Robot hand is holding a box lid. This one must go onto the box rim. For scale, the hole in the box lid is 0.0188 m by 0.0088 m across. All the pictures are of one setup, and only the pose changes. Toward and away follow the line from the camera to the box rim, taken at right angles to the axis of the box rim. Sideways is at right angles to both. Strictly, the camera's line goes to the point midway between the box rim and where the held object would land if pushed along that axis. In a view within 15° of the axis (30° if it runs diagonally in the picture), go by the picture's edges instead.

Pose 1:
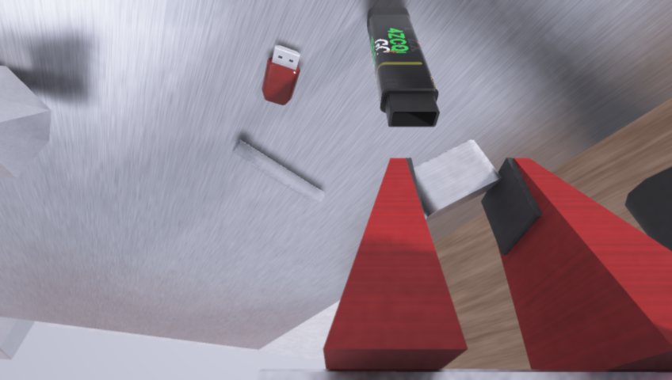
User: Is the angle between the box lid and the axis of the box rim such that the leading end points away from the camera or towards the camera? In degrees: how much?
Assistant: 26.4° towards
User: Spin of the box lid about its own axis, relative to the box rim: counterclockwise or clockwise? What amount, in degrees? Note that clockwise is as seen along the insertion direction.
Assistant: 12.1° counterclockwise
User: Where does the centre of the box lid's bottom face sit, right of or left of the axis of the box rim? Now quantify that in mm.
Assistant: 2.9 mm right
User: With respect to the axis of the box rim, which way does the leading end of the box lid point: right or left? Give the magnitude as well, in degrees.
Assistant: 16.7° left
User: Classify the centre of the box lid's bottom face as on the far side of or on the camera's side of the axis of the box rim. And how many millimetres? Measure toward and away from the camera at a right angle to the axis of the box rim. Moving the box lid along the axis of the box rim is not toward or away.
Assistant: 3.5 mm to the camera's side
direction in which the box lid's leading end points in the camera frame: [-0.43, -0.84, 0.34]
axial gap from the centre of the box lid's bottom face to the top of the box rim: 25.9 mm

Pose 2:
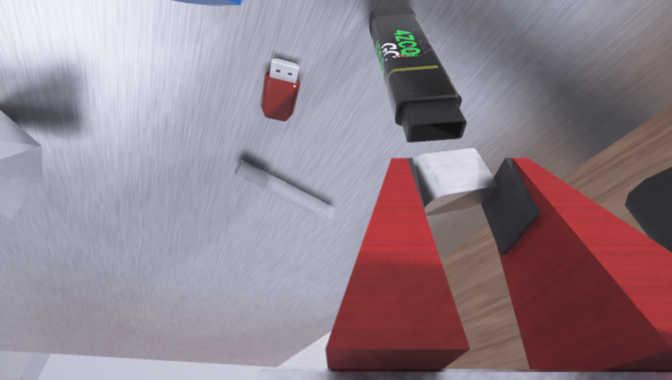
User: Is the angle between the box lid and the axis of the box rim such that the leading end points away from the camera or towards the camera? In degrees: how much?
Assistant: 18.0° towards
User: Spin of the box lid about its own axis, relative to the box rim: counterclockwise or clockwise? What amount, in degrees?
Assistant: 15.7° clockwise
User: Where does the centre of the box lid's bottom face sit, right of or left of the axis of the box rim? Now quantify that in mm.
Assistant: 2.7 mm left
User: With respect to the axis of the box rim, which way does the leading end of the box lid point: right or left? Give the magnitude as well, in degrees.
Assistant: 6.9° left
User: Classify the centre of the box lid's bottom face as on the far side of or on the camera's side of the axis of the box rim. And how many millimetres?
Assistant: 1.6 mm to the far side
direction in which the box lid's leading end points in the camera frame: [-0.29, -0.84, 0.45]
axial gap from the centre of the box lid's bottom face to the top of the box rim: 10.6 mm
